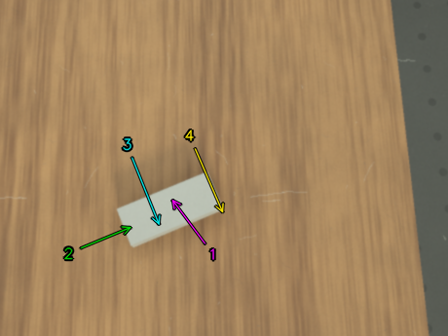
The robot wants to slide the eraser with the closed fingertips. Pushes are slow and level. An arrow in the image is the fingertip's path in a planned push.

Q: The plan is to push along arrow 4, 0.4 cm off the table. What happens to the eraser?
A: It slides, and turns clockwise by about 40° (seen from above).
